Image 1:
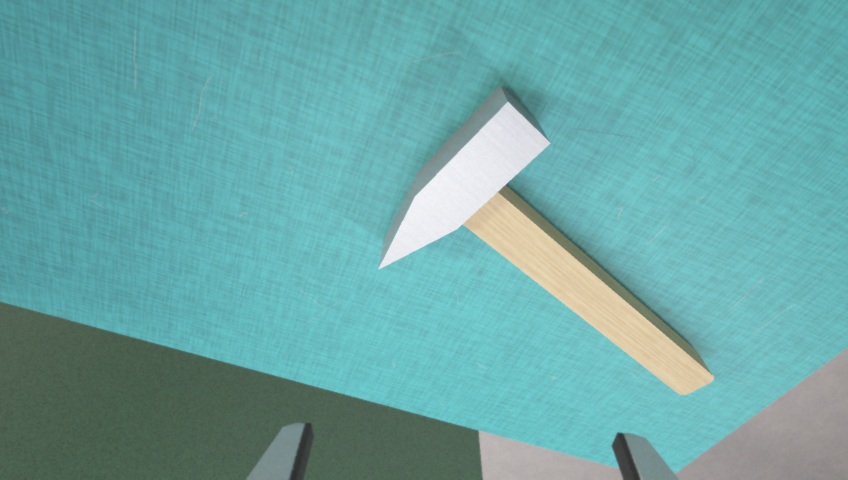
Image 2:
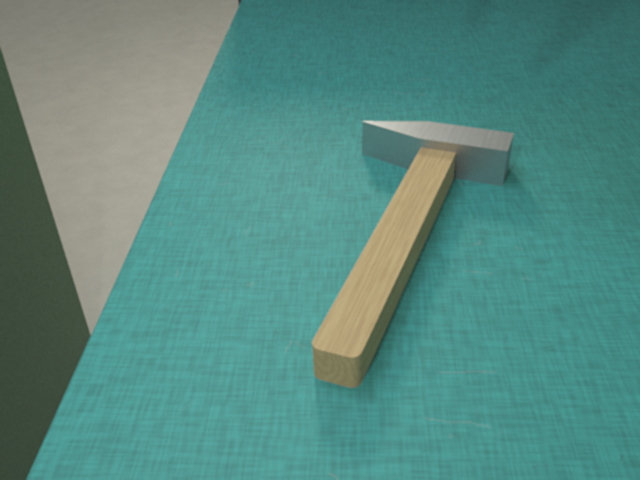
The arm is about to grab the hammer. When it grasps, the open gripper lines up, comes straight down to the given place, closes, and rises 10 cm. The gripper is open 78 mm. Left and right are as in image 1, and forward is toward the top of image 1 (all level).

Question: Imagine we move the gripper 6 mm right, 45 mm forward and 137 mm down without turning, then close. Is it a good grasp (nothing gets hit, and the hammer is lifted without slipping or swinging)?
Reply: No

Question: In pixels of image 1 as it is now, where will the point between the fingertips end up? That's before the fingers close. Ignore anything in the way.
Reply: [466, 103]
